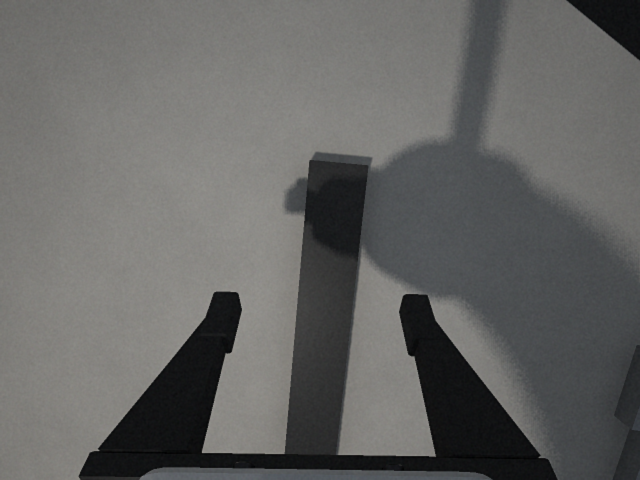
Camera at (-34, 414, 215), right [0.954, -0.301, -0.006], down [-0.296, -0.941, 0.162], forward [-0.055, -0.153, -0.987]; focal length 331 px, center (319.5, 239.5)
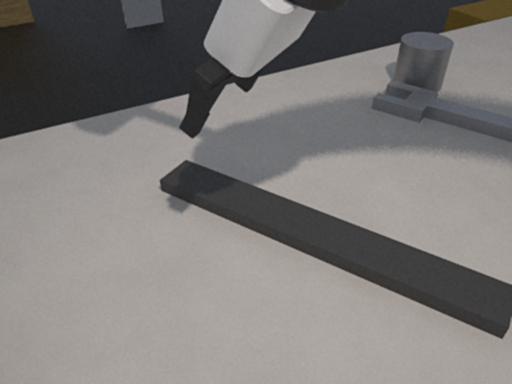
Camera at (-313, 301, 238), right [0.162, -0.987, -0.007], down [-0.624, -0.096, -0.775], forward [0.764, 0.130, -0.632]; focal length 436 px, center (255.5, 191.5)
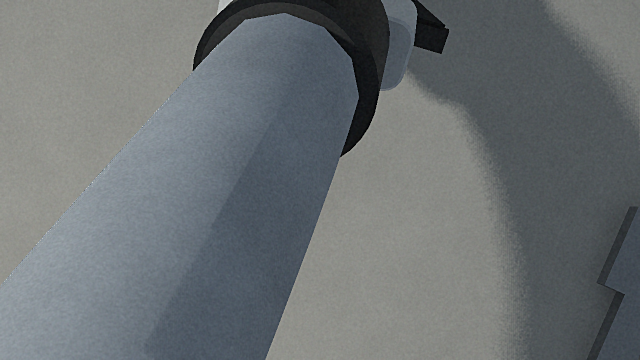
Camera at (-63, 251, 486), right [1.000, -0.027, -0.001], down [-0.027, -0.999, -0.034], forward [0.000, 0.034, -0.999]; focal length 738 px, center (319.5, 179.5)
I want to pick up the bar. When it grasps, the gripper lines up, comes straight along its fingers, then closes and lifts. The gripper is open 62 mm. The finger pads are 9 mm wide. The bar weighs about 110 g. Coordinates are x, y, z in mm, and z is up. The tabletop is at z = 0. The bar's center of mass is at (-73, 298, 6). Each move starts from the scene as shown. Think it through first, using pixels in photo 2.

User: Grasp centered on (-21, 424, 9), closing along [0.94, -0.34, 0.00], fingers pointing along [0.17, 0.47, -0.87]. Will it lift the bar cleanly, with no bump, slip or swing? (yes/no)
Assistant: Open fingertips: (150, 192) and (193, 154)
Their height above the table: 9 mm
Way in: clear.
The fingers overlap it by 6 mm from their tips.
Width at the pads: 35 mm
Once gripped, the pads press on it head-on.
Weight: about 110 g
Center of mass: (313, 231)
The pads can hold that.
Answer: yes

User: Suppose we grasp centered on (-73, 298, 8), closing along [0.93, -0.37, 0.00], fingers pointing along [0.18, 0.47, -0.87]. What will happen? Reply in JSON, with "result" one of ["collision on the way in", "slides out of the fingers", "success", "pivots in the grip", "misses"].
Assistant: Open fingertips: (294, 255) and (329, 205)
Their height above the table: 8 mm
Way in: clear.
The fingers overlap it by 7 mm from their tips.
Width at the pads: 35 mm
Once gripped, the pads press on it head-on.
Weight: about 110 g
Center of mass: (313, 231)
The pads can hold that.
Answer: {"result": "success"}
